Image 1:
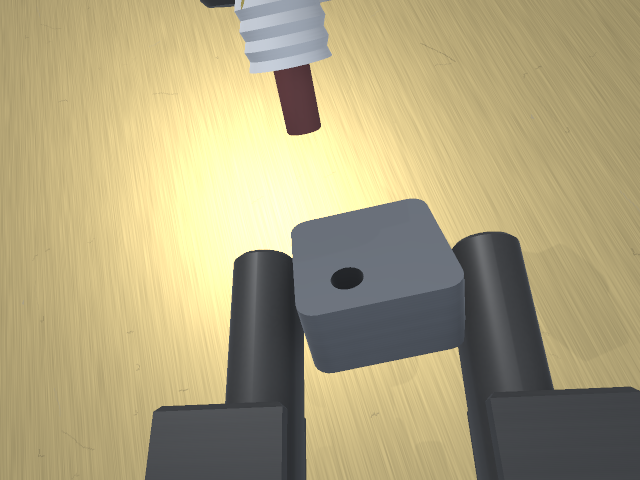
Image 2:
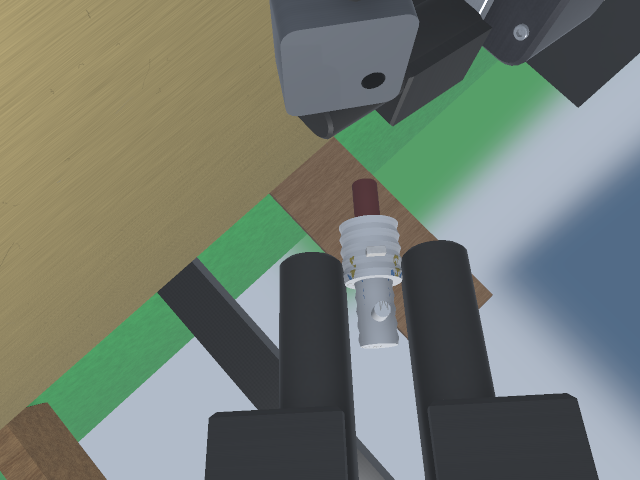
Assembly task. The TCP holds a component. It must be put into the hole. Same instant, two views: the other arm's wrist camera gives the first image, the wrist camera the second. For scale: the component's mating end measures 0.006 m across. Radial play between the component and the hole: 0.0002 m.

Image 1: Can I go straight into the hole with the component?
No. Tilt the component's rear end 8.6° towards the camera, pivoting on its leading end. Shift the component 1.6 mm right and 8.6 mm towards the camera. Then guide it straight in.
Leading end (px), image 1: (304, 130)
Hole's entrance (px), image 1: (347, 278)
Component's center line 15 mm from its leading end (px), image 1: (285, 36)
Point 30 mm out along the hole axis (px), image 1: (314, 130)
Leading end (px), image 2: (364, 183)
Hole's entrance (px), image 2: (373, 80)
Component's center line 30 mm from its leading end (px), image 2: (375, 308)
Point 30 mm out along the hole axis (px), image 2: (403, 185)
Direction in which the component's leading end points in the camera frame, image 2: [-0.05, -0.94, 0.34]
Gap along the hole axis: 27.0 mm
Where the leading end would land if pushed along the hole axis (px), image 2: (340, 90)
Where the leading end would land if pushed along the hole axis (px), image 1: (333, 253)
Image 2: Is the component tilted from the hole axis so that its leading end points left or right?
Right
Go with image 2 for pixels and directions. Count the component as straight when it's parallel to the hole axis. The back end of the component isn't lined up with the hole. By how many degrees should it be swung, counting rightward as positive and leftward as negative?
+8.0°
